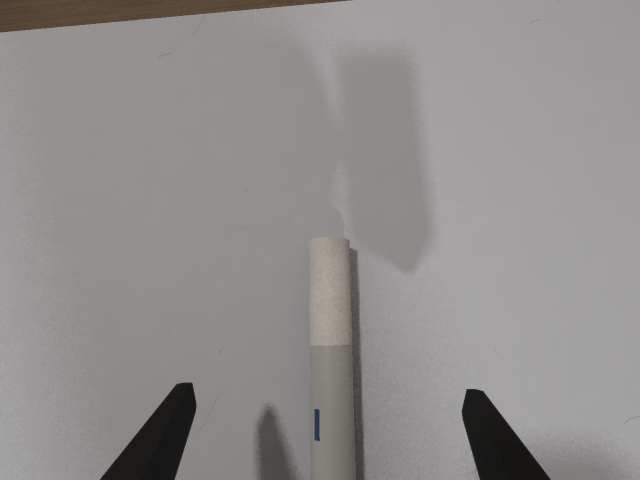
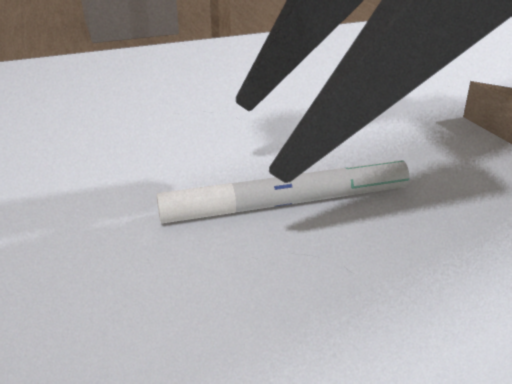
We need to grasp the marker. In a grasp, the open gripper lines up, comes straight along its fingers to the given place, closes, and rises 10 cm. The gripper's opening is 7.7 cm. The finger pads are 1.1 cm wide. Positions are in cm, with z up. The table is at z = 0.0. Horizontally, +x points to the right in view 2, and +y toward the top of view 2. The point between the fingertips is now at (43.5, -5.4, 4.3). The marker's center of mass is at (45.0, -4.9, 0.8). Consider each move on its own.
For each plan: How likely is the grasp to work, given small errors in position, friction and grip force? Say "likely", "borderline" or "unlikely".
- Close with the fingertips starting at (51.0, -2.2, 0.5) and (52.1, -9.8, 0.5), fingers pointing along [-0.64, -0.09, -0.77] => likely
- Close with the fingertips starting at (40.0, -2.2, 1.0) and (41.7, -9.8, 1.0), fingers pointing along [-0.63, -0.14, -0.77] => likely
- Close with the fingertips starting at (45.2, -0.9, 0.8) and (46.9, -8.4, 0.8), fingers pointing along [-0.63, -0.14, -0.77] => likely
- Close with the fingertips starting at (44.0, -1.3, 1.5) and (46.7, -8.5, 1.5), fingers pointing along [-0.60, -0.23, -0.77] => borderline
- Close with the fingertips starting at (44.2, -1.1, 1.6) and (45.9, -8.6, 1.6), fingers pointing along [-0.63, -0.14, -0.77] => unlikely
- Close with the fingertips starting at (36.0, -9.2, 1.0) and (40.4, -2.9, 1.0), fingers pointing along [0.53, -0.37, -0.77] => unlikely
